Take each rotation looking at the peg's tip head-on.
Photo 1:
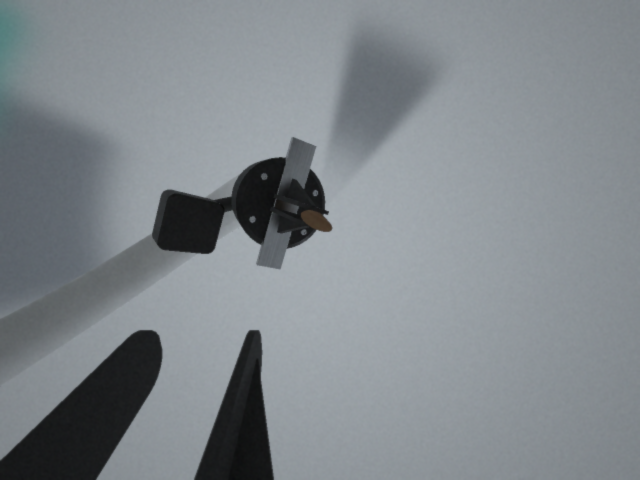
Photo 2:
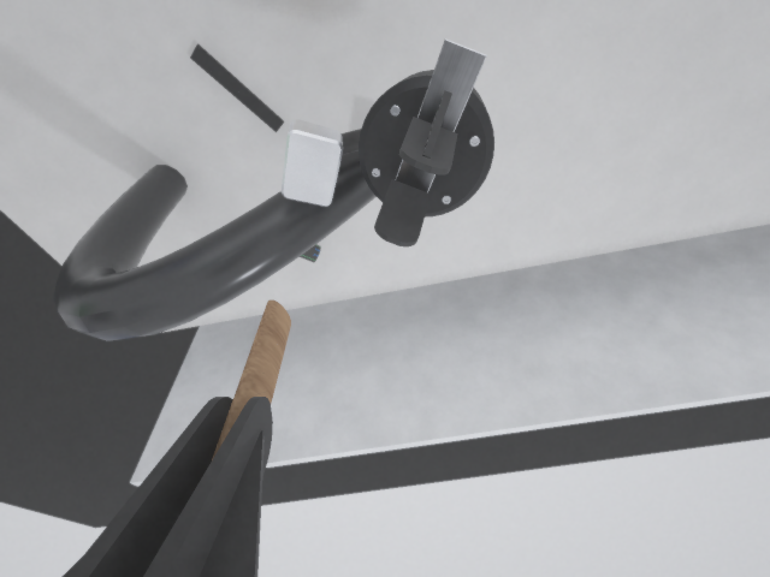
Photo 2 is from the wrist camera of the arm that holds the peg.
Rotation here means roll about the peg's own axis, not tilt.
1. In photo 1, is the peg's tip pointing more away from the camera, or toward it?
toward
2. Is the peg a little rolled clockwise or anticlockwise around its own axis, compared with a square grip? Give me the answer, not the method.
clockwise
